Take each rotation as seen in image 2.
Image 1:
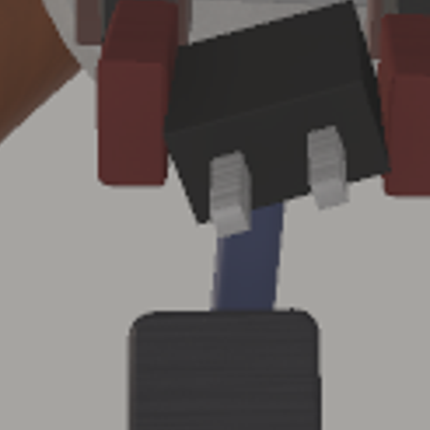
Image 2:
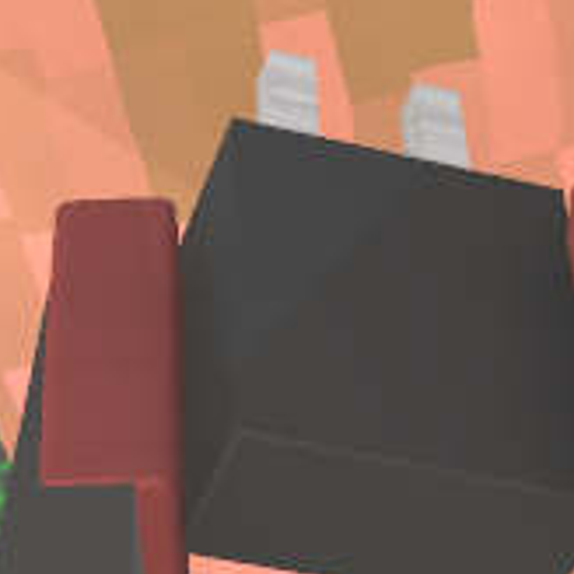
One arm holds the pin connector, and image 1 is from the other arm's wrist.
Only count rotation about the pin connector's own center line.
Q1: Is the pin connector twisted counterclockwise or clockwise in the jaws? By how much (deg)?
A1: 19 degrees clockwise
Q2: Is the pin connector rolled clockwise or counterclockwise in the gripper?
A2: clockwise
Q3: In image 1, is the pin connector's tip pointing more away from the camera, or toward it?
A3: toward
